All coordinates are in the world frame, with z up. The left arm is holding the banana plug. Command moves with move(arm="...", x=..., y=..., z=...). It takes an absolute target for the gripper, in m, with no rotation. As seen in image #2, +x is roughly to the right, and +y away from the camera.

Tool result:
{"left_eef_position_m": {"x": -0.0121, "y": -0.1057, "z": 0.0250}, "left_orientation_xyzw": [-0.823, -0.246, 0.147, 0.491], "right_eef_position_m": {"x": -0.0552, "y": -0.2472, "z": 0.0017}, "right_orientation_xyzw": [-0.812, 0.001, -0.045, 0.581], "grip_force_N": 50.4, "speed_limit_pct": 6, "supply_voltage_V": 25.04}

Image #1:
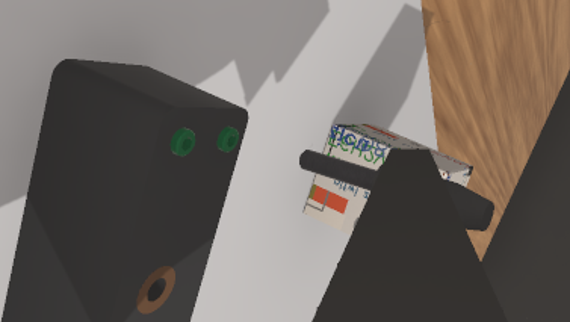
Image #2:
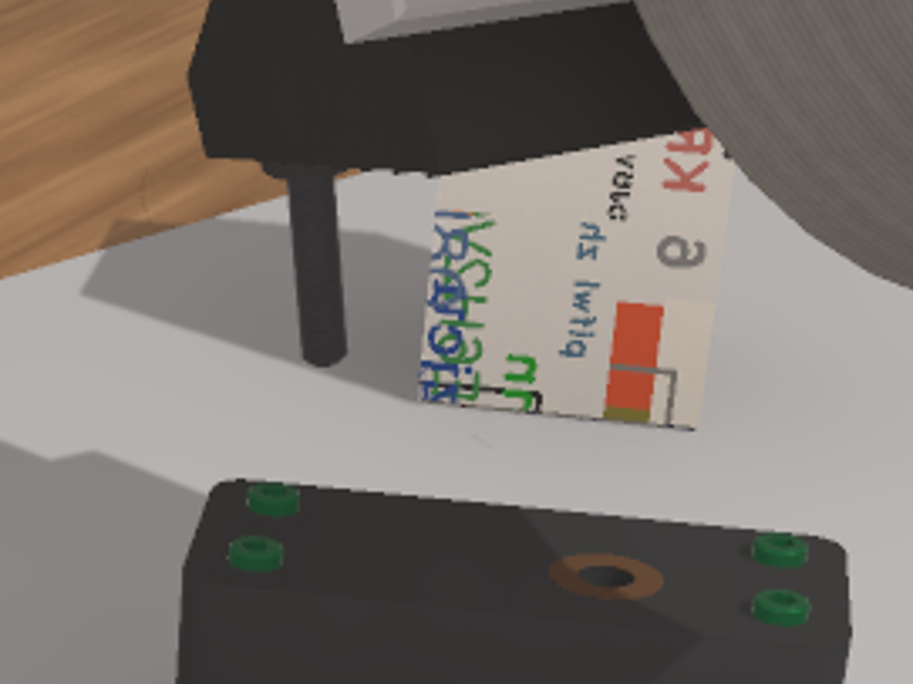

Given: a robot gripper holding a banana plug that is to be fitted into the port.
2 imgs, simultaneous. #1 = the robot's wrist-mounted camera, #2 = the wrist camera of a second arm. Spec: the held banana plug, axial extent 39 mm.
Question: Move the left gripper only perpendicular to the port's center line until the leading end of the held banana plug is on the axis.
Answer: move(arm="left", x=0.0081, y=-0.1348, z=0.0250)
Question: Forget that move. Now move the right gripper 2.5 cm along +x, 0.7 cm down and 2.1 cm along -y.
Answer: move(arm="right", x=-0.0302, y=-0.2682, z=-0.0053)
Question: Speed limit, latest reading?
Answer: 6%
